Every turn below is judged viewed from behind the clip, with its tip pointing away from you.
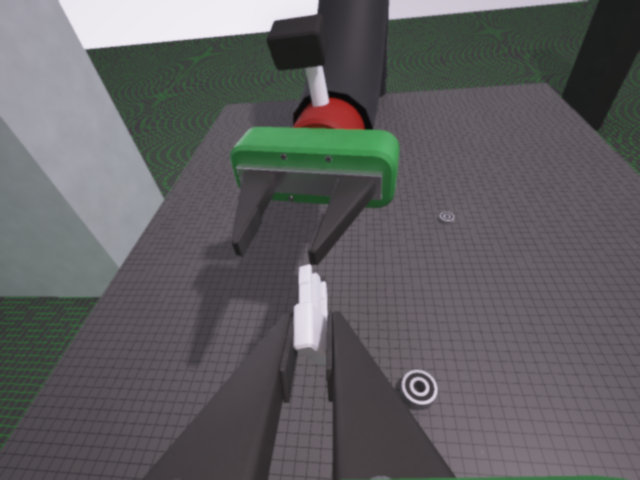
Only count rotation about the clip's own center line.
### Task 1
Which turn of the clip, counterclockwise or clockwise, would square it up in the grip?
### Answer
clockwise
